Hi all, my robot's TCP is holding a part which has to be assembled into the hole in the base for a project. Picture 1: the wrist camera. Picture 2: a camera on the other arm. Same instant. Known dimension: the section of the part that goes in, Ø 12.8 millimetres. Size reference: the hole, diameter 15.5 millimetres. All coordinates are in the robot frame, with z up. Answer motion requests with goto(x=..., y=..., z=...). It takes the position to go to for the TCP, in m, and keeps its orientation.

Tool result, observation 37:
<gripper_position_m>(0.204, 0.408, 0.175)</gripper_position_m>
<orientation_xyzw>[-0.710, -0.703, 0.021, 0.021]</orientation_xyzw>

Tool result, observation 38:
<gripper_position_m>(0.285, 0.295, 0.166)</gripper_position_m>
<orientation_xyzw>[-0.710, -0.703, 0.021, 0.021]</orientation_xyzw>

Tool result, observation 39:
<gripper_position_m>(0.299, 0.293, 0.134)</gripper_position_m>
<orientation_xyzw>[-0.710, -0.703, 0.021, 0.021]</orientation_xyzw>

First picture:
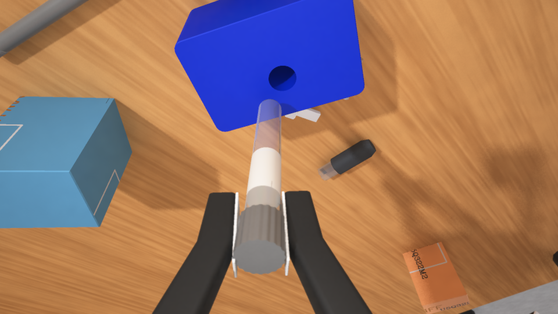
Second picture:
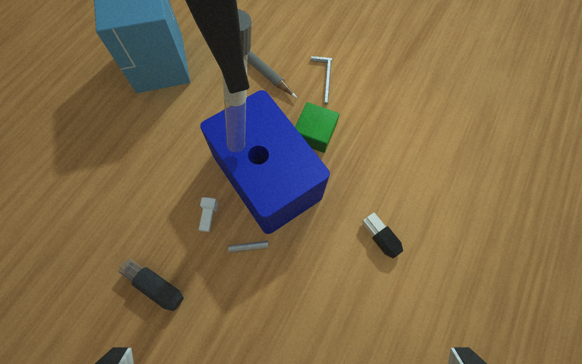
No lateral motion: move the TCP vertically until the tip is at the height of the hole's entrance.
goto(x=0.299, y=0.293, z=0.125)
